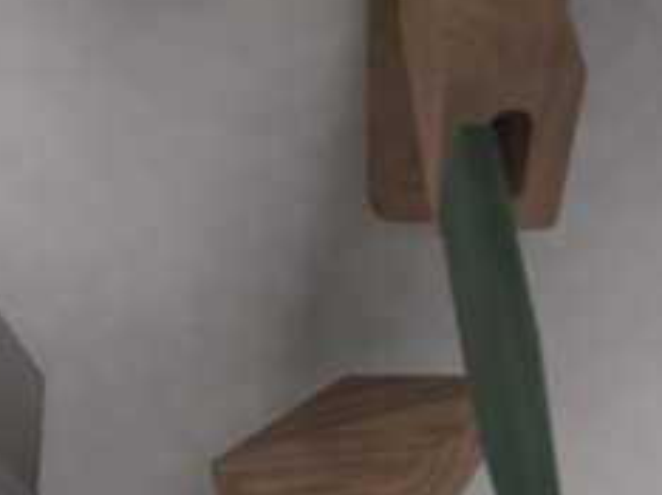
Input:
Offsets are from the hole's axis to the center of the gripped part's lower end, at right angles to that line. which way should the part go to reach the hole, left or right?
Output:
right
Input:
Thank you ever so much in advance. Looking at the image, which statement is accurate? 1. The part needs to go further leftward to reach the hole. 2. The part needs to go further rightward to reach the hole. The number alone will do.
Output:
2
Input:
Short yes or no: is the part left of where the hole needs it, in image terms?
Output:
Yes
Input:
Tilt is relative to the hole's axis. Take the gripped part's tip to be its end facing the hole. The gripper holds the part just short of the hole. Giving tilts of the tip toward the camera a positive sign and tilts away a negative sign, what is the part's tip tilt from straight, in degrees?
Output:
-2°
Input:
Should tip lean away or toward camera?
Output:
toward
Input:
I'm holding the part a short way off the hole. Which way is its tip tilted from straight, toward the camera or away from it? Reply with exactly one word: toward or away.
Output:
away
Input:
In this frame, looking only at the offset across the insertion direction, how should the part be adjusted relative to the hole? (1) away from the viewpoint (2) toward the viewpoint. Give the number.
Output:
1
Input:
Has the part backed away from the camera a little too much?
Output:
No
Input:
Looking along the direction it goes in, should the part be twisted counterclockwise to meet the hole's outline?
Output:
Yes.
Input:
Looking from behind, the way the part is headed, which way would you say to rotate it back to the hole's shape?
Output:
Counterclockwise.
